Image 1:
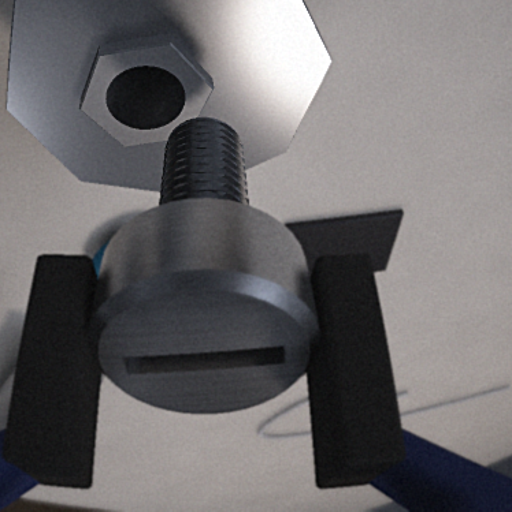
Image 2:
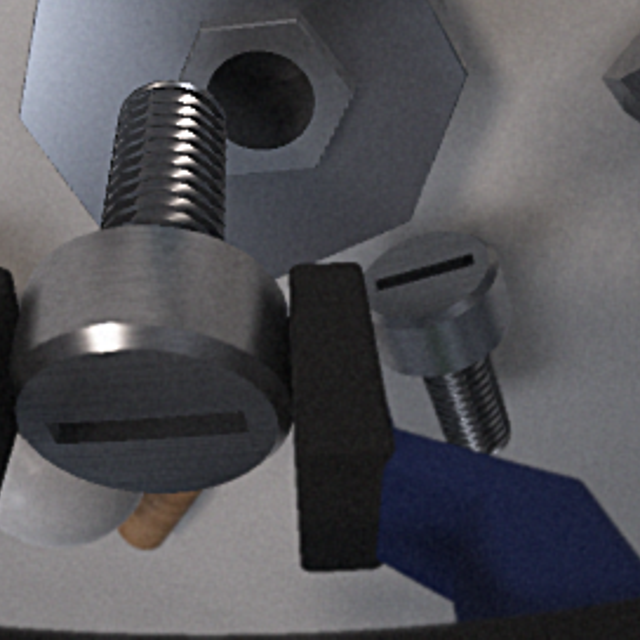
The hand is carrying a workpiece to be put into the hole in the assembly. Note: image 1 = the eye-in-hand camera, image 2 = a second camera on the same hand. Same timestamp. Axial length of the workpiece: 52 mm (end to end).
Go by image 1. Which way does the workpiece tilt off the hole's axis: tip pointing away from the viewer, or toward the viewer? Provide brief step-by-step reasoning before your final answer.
If it were straight, the workpiece would be seen about 42° from end-on
It's seen about 31° from end-on
Its tail end leans 42 - 31 = 11° toward the viewer, so its tip points away from the viewer
=> away
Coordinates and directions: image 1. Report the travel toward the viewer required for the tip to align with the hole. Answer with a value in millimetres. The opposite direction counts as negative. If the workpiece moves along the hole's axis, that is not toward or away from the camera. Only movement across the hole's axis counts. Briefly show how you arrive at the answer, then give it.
Image 1: tip at [203, 149], hole at [145, 99]
Image 2: tip at [172, 121], hole at [259, 101]
Let g be the gap along the axis, d the offset away from image 1's camera, and s the offset to the right in image 1
s ≈ 11.4 mm
In image 1 it looks 10.2 mm out along the axis: 0.6 g + 0.8 d - 0.07 s = 10.2
In image 2 it looks 4.9 mm out along the axis: 0.44 g - 0.88 d + 0.17 s = 4.9
Solving: g = 13.7 mm, d = 3.5 mm
=> 3.5
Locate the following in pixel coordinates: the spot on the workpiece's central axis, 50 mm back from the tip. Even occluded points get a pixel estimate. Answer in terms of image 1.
[203, 351]
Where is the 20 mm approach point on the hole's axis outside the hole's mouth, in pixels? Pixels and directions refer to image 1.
[146, 162]
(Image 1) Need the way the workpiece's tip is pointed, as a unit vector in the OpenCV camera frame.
[0.00, -0.58, 0.82]
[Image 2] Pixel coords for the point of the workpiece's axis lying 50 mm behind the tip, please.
[147, 415]
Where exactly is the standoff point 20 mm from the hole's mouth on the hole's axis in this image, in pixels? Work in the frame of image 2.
[249, 165]
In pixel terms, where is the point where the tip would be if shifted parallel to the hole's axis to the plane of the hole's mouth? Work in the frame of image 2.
[186, 81]
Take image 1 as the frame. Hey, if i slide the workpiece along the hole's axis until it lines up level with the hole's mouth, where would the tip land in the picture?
[198, 108]
